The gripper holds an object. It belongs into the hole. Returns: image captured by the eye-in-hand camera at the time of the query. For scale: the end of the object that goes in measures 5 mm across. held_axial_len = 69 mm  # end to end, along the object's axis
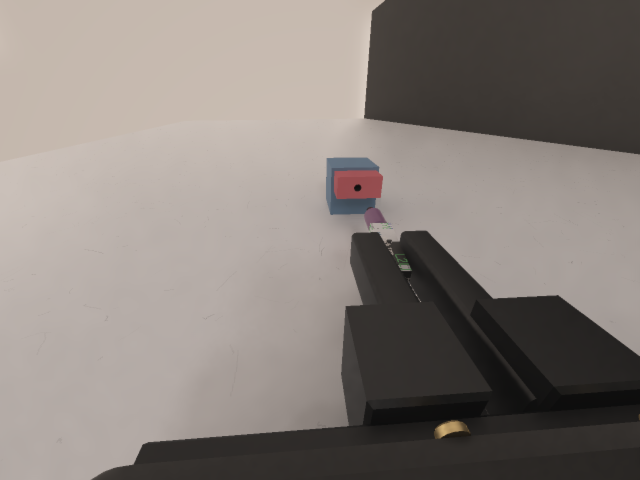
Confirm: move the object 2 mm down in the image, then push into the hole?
No. That move goes the wrong way. Swing the object's tail end 4° right, pivoting on its tip. Shift the object 2 mm up in the image. Then slide it straight in.
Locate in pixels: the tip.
[370, 210]
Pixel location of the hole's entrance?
[357, 187]
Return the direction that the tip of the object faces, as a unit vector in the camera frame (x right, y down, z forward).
[0.00, -0.48, 0.88]
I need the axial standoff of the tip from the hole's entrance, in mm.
41
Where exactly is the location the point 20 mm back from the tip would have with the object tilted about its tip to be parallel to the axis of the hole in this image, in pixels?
[379, 223]
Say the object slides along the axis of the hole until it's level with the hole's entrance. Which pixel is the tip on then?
[357, 190]
